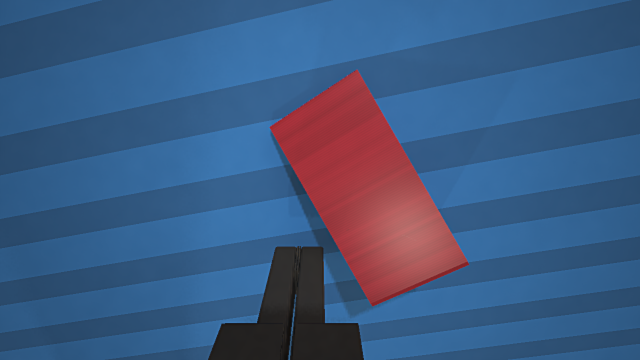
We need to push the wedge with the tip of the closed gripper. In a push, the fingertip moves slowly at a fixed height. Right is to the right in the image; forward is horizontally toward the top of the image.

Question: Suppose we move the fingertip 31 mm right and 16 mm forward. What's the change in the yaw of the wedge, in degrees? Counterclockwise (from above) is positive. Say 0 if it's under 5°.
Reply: 22
